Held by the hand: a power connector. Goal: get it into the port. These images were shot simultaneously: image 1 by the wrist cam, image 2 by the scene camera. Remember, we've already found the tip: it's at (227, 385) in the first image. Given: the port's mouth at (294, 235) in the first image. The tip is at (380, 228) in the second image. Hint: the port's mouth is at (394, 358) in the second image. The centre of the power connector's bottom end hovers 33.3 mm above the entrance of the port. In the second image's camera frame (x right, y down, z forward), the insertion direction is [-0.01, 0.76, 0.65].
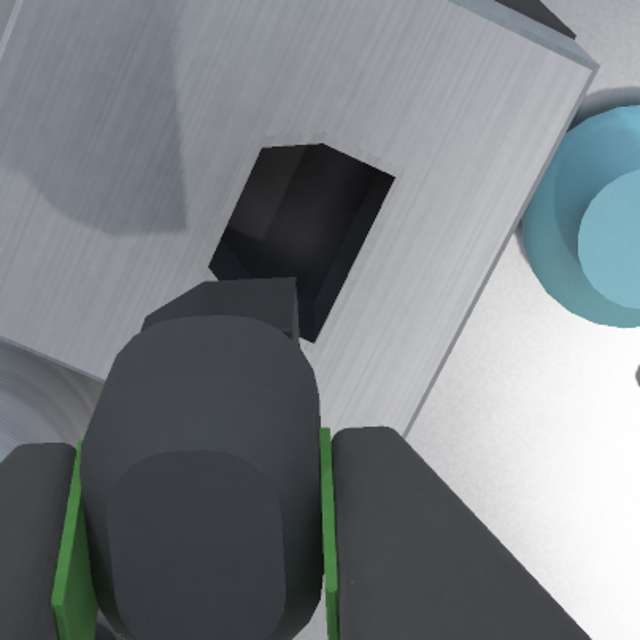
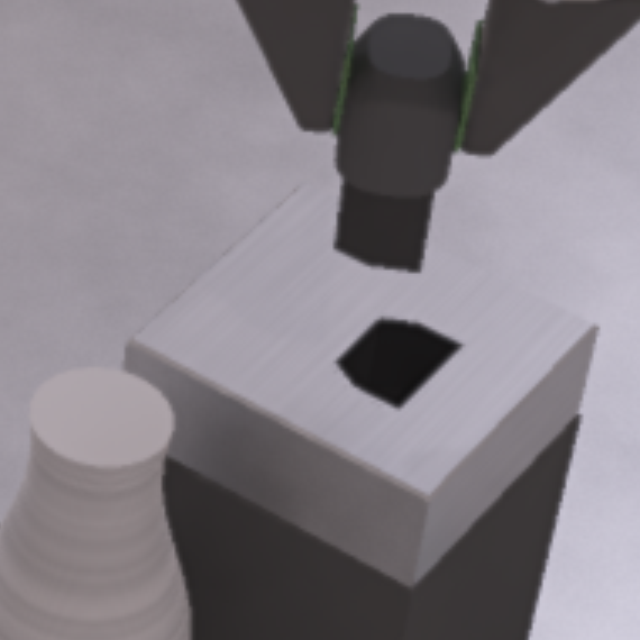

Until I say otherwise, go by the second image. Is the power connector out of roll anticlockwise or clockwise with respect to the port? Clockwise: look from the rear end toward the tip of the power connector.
Anticlockwise

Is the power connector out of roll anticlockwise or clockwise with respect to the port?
Anticlockwise

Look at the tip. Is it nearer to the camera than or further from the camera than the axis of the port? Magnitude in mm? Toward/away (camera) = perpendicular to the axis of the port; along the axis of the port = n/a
6.1 mm nearer

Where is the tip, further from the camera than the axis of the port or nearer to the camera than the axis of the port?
Nearer

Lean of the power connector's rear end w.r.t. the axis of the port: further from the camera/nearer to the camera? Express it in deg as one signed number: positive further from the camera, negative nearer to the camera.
0

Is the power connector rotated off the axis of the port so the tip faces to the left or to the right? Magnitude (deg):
1° right
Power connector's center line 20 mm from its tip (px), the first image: (213, 464)
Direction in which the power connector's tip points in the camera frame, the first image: [0.01, -0.38, 0.93]
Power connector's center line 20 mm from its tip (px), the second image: (395, 134)
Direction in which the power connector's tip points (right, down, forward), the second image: [0.00, 0.77, 0.64]
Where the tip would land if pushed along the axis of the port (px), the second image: (353, 374)
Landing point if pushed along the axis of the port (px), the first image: (240, 286)
